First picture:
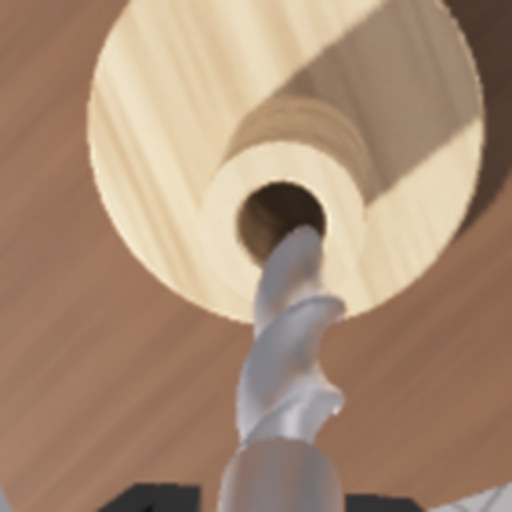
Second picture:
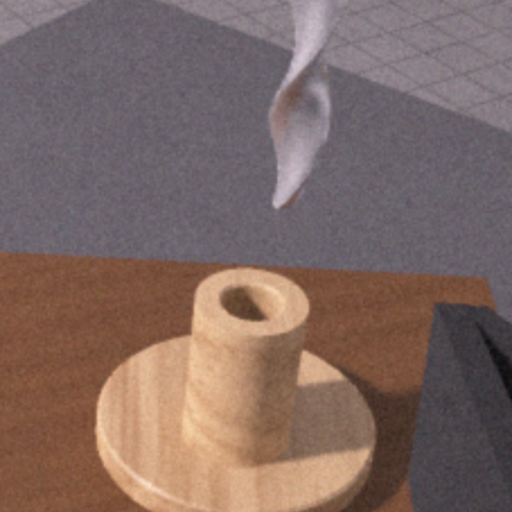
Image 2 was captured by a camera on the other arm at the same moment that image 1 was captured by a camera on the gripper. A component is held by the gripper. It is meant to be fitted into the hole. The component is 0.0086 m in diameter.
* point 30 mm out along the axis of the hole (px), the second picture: (274, 129)
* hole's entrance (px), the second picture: (252, 301)
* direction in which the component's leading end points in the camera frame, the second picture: [-0.04, 0.75, 0.66]

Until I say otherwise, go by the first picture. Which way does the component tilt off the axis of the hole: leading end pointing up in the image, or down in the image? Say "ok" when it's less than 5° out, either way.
ok

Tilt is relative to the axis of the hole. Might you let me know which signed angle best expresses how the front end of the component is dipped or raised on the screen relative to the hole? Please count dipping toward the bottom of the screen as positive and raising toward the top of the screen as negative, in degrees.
-3°
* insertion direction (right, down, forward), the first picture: [0.06, -0.42, 0.91]
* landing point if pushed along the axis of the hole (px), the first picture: (312, 218)
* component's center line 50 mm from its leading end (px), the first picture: (281, 491)
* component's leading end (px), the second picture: (288, 193)
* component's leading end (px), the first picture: (304, 268)

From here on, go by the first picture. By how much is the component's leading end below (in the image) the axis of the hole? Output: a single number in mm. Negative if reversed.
-1
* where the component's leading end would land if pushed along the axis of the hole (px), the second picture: (273, 303)
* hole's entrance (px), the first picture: (282, 226)

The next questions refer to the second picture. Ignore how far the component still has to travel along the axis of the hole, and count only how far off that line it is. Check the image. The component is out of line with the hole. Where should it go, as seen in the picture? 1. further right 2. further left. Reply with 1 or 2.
2

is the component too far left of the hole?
no
